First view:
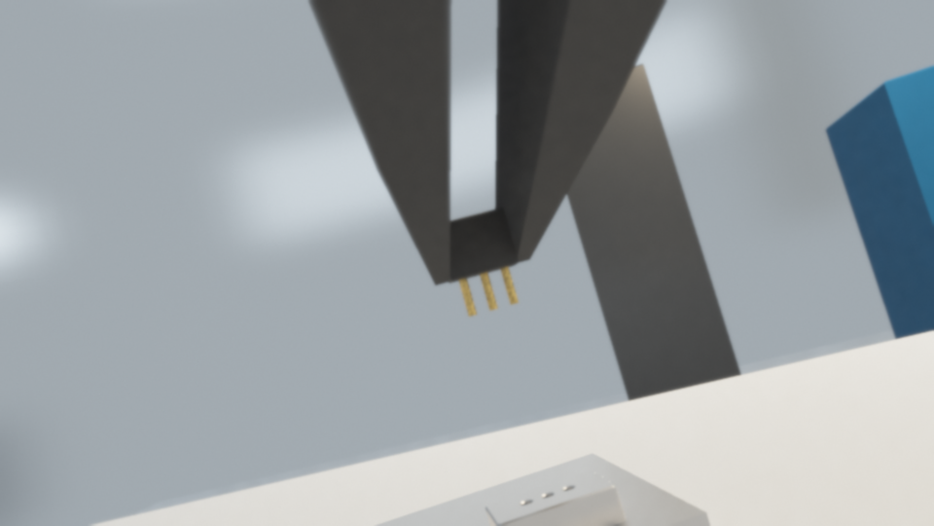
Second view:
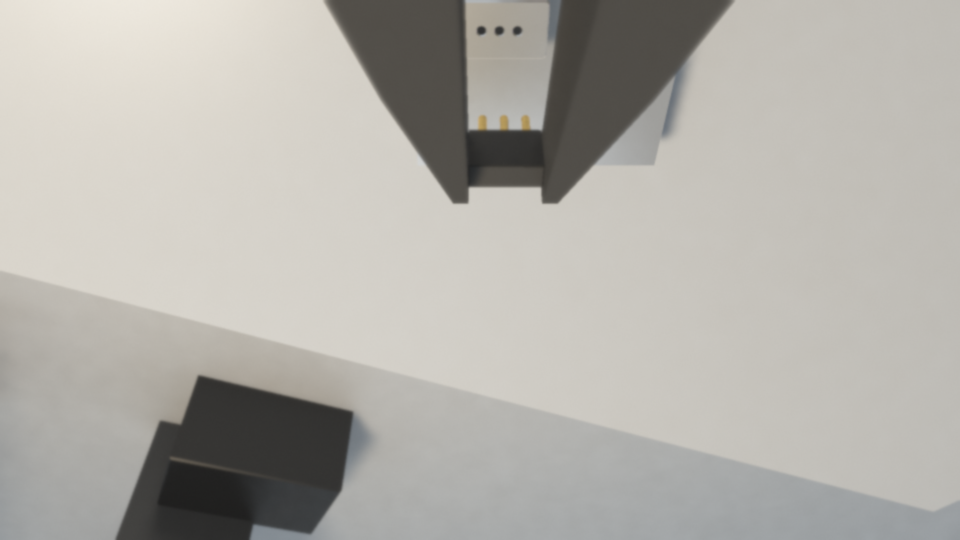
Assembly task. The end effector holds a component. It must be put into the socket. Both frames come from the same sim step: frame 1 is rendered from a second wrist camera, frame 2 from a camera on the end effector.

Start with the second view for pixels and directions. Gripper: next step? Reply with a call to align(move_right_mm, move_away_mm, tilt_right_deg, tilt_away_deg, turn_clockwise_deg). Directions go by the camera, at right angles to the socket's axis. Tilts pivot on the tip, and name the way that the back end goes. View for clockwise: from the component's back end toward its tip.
align(-0.1, 0.0, 0, 0, 0)
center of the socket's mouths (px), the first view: (547, 495)
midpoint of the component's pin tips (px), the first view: (493, 309)
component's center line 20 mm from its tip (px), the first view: (470, 226)
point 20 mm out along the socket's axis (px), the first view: (522, 408)
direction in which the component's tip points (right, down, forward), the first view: [0.27, 0.96, -0.08]
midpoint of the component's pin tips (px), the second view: (503, 118)
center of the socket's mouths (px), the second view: (499, 31)
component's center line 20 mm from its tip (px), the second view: (505, 170)
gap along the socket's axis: 43.3 mm
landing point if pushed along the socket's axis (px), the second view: (500, 31)
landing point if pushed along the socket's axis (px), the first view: (547, 495)
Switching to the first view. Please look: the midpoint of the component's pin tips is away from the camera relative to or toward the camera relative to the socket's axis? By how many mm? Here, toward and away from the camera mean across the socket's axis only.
0.0 mm
